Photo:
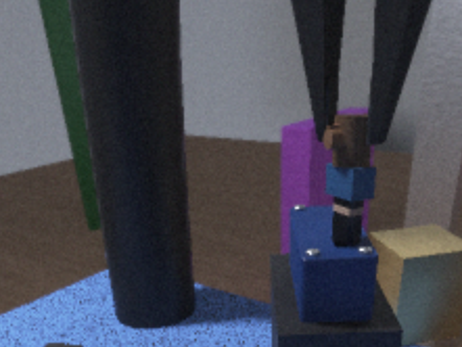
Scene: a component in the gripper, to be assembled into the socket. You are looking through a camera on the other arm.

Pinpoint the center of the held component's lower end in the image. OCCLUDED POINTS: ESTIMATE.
(345, 240)
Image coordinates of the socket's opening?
(342, 241)
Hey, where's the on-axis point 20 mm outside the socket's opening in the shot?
(345, 196)
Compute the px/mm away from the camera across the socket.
0.7
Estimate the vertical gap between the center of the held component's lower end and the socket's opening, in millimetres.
1 mm
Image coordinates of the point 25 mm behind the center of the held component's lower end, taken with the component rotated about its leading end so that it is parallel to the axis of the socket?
(349, 184)
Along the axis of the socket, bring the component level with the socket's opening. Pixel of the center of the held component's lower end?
(345, 242)
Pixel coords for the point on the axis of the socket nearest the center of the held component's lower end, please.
(342, 239)
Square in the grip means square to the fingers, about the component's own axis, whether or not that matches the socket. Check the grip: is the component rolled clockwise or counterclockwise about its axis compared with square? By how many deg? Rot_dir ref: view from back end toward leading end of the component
Unclear from this view: somewhere between 40° clockwise and 12° clockwise. I'd look again from closer, or from another side.
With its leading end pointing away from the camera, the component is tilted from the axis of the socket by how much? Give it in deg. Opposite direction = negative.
-4
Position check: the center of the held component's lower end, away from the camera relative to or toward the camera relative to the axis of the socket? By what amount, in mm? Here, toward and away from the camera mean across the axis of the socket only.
Unclear from this view: somewhere between 10 mm toward and 2 mm away. A closer look or another angle would help.
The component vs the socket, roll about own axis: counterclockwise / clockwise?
Counterclockwise
